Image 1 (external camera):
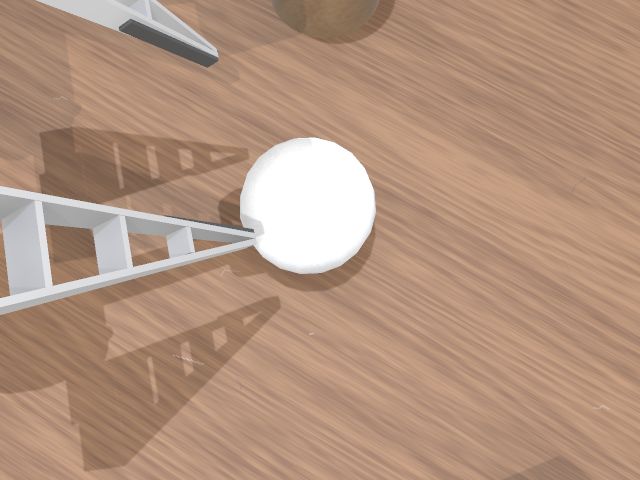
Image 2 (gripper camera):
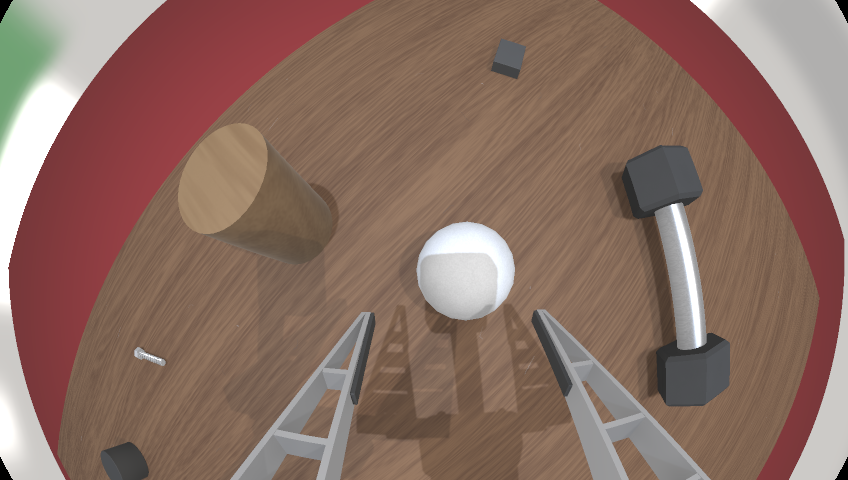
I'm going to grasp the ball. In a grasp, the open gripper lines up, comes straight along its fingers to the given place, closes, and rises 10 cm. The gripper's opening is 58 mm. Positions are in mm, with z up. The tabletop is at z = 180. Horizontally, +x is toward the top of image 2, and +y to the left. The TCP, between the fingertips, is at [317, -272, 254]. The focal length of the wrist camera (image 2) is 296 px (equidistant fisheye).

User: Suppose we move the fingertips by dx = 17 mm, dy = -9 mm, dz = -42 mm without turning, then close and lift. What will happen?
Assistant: It's held firmly, and lifts cleanly.

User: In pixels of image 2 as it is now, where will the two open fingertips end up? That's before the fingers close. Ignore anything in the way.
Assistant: [407, 279] and [520, 278]
